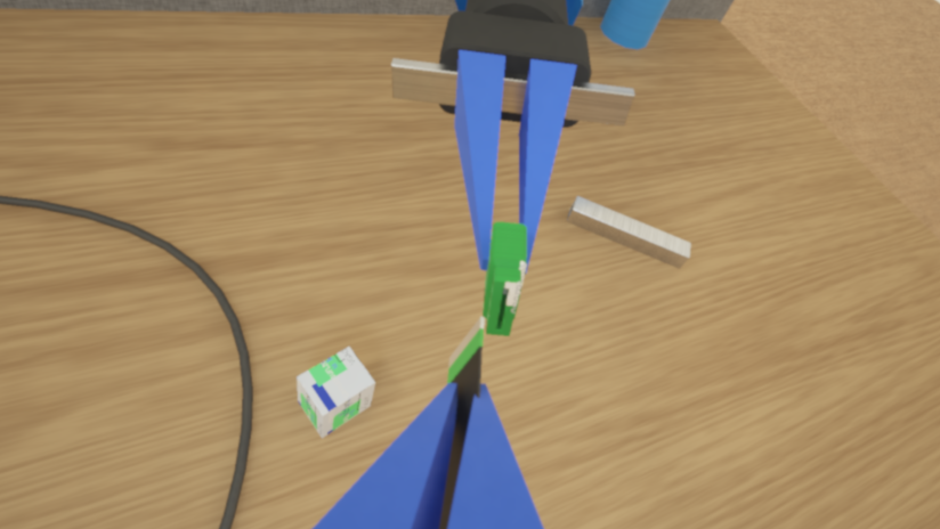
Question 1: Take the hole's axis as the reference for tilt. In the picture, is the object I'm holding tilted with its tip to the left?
Yes
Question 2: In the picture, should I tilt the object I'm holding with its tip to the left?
No
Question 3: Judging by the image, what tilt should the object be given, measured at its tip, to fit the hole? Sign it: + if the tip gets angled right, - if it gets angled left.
2°
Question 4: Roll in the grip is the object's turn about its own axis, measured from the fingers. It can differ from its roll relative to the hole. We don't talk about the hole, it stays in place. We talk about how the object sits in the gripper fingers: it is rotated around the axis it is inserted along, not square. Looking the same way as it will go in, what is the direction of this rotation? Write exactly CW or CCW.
CW
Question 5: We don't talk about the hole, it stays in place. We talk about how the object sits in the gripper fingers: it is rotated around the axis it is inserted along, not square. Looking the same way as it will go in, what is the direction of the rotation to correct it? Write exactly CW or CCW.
CCW
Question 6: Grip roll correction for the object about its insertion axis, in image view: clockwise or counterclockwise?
counterclockwise
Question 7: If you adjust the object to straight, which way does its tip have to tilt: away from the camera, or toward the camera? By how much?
Toward the camera, 6 degrees
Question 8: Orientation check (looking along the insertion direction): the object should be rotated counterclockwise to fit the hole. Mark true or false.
True
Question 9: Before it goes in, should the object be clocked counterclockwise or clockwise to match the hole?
counterclockwise
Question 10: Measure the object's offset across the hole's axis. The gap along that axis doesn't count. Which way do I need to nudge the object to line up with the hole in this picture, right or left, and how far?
Right, 10.0 mm
